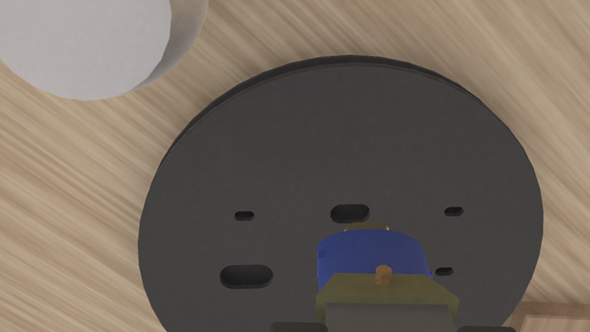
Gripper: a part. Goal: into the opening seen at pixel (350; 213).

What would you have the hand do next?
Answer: Swing the part's back end 3.9 deg right, pivoting on its tip. Shift the part 2.5 mm left and 6.7 mm farther from the camera. Then guide it straight in.
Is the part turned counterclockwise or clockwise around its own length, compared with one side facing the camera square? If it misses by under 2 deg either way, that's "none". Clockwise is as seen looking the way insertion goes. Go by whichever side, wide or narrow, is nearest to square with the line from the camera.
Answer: Clockwise
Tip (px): (366, 232)
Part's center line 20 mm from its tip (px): (376, 288)
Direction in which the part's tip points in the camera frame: [0.01, -0.45, 0.89]
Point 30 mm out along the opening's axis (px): (370, 285)
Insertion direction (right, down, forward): [-0.06, -0.45, 0.89]
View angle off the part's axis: 34.0 deg
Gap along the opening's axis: 20.0 mm
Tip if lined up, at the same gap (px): (362, 258)
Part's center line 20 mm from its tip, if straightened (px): (383, 288)
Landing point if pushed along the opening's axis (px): (353, 190)
